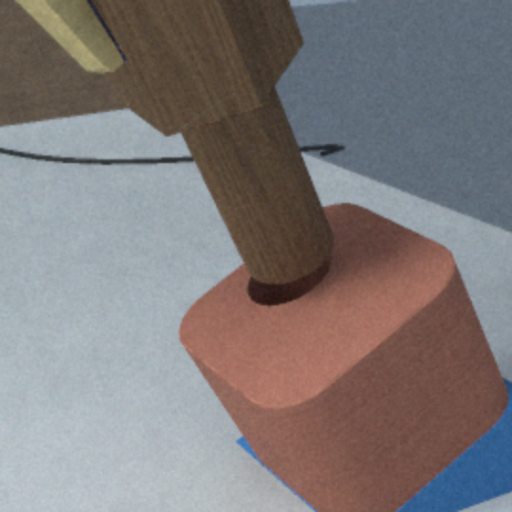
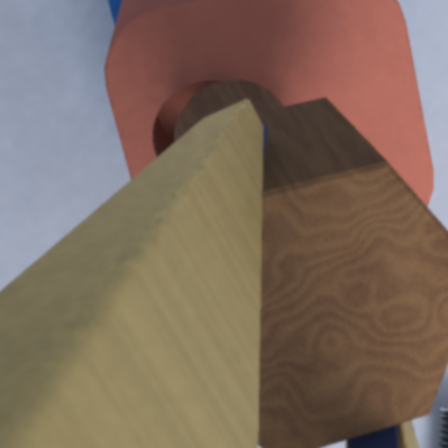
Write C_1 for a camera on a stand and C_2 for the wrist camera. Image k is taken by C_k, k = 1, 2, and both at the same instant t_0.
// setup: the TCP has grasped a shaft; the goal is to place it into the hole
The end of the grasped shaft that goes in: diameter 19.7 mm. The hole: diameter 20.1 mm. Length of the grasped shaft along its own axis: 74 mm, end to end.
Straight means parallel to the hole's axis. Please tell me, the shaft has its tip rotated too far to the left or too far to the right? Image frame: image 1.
Too far to the left.

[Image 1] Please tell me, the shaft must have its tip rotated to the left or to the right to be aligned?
To the right.

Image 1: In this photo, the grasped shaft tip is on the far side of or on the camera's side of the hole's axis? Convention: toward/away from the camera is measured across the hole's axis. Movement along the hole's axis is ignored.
Camera's side

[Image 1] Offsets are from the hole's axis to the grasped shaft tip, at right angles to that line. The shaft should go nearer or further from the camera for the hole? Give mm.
Further, 3.3 mm.

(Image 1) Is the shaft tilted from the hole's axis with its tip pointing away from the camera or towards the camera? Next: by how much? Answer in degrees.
6 degrees away

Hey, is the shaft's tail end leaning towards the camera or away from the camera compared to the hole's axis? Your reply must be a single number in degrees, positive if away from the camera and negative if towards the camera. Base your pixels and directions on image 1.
-6

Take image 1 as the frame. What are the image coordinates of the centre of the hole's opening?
(288, 273)

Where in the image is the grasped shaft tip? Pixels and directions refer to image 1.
(289, 250)

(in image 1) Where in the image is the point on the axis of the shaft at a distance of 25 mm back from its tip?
(247, 155)

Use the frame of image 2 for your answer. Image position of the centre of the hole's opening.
(211, 136)

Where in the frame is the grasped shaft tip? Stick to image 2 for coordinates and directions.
(233, 136)

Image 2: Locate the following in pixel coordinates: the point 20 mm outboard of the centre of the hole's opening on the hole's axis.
(213, 175)

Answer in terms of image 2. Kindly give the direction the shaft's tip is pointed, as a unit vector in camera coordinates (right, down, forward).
[-0.30, -0.21, 0.93]

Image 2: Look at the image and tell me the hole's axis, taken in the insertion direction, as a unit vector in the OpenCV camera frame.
[-0.20, -0.26, 0.94]

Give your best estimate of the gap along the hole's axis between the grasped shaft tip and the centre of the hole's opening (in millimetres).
7.1

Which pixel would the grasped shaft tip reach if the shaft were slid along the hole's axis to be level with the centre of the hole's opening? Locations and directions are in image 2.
(232, 124)

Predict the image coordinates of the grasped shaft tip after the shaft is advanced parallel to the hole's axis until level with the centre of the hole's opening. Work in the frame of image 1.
(302, 275)
